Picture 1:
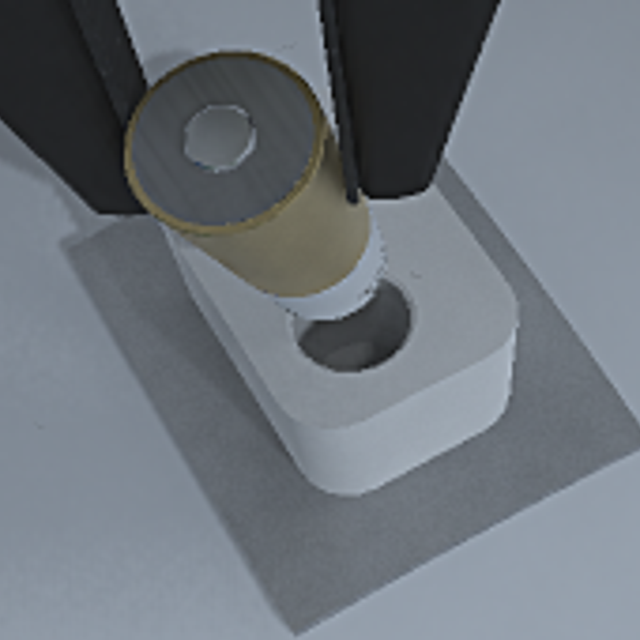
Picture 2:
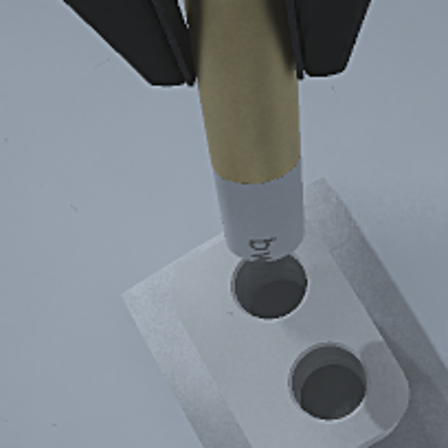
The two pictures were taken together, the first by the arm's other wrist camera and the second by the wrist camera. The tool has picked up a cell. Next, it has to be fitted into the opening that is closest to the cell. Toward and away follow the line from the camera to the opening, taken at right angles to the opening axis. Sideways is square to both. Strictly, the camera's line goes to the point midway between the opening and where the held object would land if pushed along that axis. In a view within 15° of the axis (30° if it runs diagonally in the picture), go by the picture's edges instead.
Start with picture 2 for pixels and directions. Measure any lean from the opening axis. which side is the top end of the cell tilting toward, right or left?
right
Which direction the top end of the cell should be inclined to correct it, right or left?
It should be inclined to the left.
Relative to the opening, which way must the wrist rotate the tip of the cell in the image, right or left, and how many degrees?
Right, 9 degrees
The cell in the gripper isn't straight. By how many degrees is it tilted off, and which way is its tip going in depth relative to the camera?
20°, tip toward the camera
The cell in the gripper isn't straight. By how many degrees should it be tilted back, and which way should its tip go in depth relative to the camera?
20°, tip away from the camera
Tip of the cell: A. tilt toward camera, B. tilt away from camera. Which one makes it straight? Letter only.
B
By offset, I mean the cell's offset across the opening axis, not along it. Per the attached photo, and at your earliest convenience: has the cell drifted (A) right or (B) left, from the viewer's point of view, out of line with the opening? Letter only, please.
A
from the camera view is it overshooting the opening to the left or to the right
to the right
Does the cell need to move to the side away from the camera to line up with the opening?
No
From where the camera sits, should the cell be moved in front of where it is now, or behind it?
in front
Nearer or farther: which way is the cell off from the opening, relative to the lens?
Farther
